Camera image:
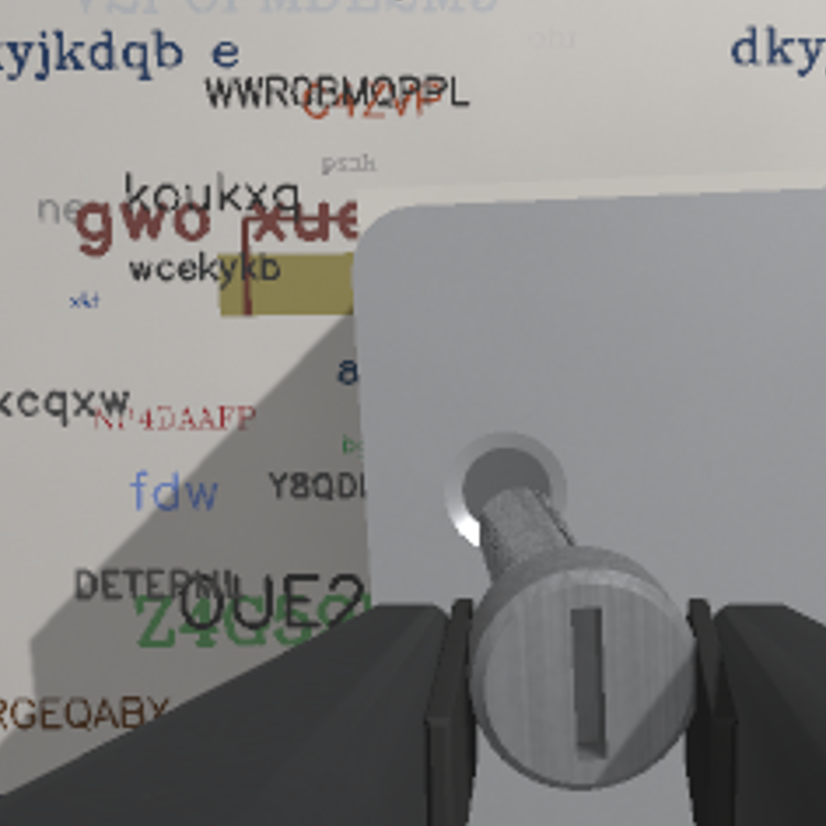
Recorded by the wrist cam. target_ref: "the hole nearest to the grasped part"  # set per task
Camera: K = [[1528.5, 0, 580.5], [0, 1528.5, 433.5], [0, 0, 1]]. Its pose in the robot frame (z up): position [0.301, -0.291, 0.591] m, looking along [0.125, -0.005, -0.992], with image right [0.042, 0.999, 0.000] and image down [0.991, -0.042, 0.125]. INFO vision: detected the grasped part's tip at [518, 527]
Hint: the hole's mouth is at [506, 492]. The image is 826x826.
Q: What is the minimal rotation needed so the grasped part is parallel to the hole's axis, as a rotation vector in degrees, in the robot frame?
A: [8, -3, 0]

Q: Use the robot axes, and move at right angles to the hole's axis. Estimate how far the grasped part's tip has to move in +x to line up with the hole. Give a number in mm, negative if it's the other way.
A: -0.3

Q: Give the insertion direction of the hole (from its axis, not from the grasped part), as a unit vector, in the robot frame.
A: [0.00, 0.00, -1.00]

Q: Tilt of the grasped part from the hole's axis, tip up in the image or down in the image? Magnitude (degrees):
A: Up, 3°

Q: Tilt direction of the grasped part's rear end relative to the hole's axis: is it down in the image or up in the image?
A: Down

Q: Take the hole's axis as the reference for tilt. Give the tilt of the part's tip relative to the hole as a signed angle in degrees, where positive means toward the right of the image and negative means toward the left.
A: -8°

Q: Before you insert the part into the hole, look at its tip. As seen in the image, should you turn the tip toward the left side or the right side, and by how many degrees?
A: The right side, 8 degrees

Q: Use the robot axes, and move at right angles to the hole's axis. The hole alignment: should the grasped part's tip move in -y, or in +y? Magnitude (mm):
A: -y, 2.0 mm
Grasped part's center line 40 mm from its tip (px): [580, 666]
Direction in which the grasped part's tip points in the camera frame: [-0.14, -0.17, 0.97]
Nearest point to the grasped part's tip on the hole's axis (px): [496, 525]
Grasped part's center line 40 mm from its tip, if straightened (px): [494, 639]
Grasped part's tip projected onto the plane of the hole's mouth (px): [525, 494]
